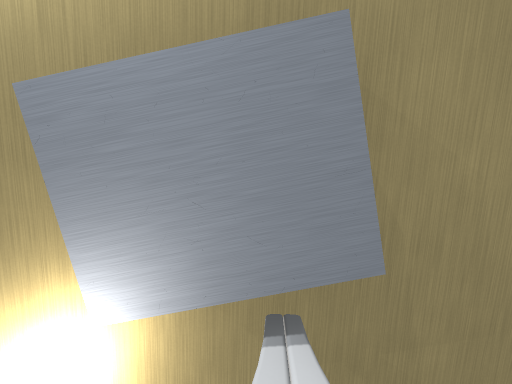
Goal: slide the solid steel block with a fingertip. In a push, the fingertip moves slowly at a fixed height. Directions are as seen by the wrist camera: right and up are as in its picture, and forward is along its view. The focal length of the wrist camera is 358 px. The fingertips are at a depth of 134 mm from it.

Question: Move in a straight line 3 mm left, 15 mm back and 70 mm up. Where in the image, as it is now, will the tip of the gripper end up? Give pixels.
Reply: [276, 123]

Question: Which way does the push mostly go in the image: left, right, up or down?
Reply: up

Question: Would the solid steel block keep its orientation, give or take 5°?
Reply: No.

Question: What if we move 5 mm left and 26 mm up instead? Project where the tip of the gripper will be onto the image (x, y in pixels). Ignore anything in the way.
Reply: [269, 250]
